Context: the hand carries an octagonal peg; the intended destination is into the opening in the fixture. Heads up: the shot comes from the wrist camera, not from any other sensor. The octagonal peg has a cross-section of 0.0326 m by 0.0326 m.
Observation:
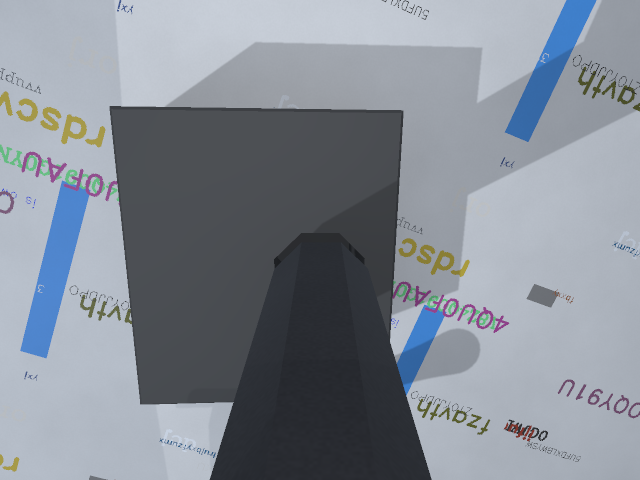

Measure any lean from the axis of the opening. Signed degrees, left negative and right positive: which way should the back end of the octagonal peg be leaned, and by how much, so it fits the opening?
+4°
